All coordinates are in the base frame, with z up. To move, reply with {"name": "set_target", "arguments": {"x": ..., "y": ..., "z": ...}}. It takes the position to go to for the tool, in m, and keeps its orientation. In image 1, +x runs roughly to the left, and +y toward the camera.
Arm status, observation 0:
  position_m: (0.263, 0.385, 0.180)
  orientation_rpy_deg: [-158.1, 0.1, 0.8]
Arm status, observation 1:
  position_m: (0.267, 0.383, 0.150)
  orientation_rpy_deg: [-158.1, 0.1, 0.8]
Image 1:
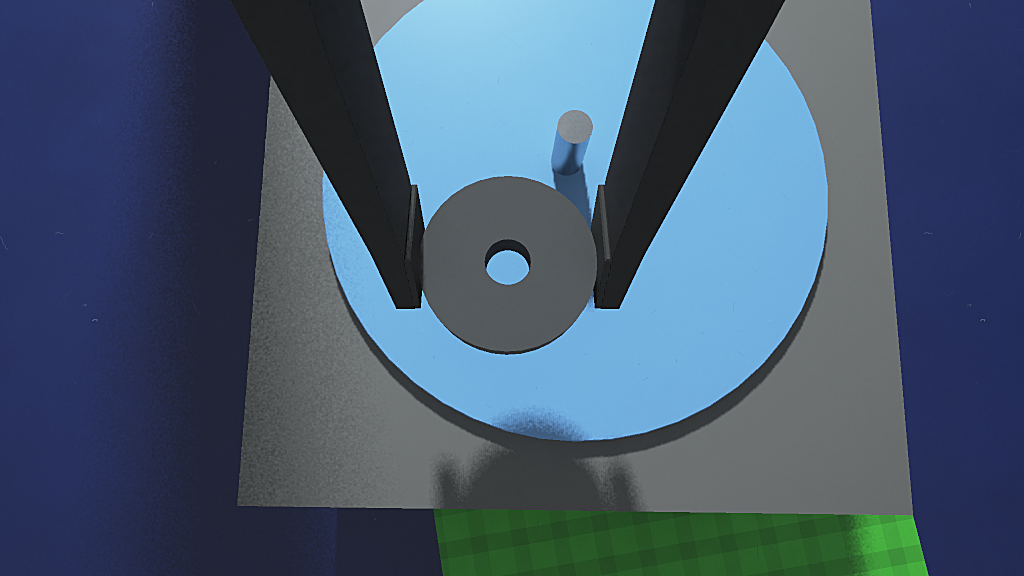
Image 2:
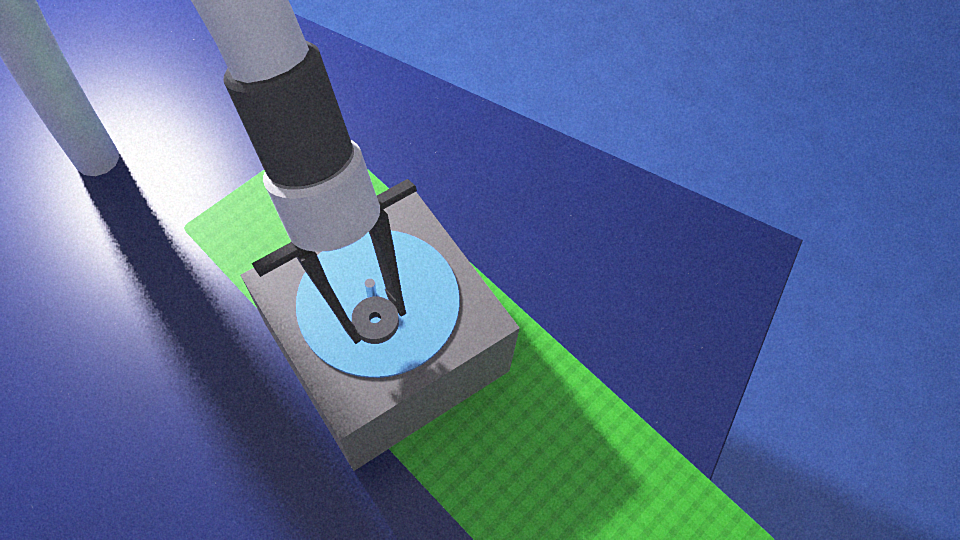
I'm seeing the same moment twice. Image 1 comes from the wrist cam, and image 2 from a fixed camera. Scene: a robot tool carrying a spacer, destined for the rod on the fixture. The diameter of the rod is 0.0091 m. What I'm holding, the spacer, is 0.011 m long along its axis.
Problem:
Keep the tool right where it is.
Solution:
{"name": "set_target", "arguments": {"x": 0.267, "y": 0.383, "z": 0.150}}

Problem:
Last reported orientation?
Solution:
[-158.1, 0.1, 0.8]

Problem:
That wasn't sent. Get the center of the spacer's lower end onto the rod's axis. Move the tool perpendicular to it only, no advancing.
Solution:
{"name": "set_target", "arguments": {"x": 0.250, "y": 0.343, "z": 0.150}}
